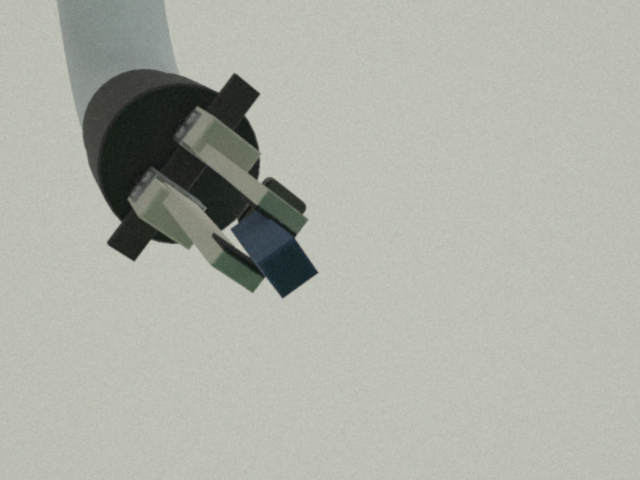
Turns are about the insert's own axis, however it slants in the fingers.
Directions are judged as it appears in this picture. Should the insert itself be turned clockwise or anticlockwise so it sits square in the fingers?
Anticlockwise
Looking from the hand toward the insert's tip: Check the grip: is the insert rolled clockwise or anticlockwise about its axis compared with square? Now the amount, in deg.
18° anticlockwise
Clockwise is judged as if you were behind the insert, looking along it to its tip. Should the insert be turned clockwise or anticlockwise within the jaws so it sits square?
Clockwise
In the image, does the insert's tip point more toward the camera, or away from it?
Toward
